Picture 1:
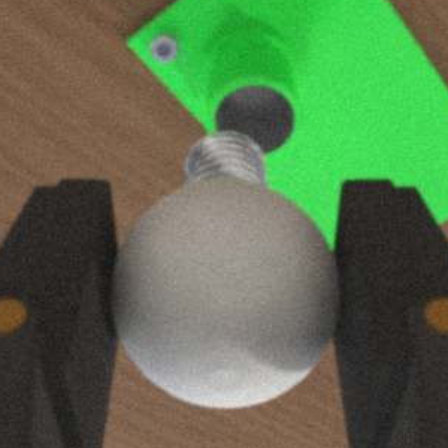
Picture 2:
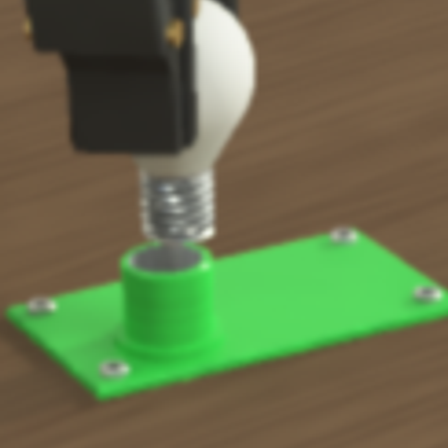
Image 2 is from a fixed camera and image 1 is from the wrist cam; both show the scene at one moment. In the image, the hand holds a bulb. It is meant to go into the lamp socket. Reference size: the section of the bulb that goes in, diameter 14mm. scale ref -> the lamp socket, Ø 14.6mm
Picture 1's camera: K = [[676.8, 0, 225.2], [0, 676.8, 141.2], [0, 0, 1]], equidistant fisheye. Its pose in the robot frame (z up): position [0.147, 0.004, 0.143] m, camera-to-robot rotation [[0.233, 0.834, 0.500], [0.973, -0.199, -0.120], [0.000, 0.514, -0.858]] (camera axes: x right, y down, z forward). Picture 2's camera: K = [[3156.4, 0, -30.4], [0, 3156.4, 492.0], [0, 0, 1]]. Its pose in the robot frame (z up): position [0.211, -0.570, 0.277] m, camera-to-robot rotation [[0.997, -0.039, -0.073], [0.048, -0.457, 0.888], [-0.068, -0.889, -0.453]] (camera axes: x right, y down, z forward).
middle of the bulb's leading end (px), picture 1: (225, 164)
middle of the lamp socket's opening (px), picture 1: (254, 121)
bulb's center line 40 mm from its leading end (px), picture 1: (225, 338)
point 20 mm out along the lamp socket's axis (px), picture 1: (259, 185)
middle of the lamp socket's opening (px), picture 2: (166, 258)
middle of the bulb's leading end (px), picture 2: (178, 232)
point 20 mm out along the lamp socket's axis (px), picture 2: (161, 162)
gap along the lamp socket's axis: 7.9 mm
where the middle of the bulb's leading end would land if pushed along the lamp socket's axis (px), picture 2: (180, 270)
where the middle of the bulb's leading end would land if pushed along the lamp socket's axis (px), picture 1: (225, 140)
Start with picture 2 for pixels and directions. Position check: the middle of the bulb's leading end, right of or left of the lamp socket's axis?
right
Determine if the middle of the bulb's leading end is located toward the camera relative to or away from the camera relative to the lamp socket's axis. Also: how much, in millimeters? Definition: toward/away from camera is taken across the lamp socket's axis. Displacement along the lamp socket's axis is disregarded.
toward, 6.0 mm
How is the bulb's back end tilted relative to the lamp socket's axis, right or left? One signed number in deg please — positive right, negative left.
0
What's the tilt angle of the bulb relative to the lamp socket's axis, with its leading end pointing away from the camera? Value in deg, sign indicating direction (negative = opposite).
0
